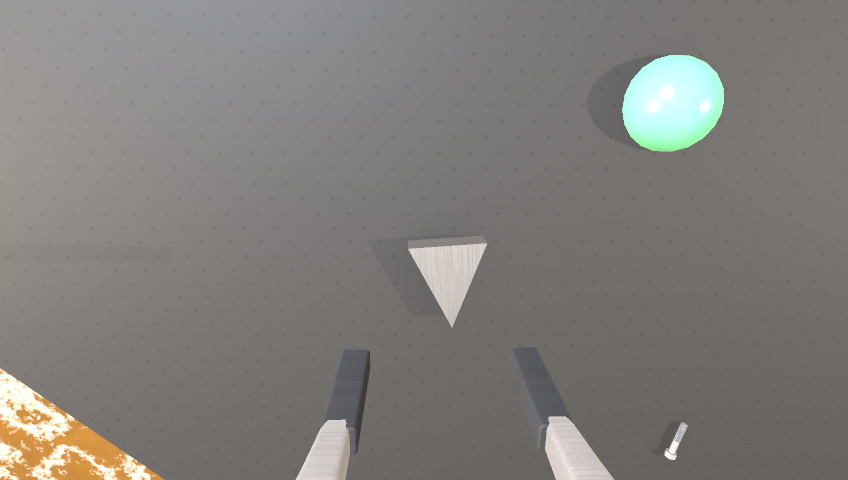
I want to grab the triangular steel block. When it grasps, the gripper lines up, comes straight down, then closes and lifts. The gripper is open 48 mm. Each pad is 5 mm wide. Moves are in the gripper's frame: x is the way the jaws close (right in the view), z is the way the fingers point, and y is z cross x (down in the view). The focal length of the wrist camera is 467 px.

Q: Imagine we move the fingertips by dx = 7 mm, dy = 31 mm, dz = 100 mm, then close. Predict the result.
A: It's held firmly, and lifts cleanly.

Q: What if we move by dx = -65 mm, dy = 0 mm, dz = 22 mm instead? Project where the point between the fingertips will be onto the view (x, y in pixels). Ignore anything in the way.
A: [268, 330]

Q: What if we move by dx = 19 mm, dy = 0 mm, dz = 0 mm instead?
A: [493, 358]

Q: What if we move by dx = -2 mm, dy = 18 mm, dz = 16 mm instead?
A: [432, 377]

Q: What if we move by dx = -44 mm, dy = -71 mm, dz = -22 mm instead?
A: [274, 162]

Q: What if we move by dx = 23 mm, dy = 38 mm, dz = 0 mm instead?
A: [499, 448]

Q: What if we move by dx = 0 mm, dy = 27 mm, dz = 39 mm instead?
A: [433, 365]

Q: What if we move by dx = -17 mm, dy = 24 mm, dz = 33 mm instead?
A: [394, 367]

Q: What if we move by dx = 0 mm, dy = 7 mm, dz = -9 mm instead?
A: [440, 392]
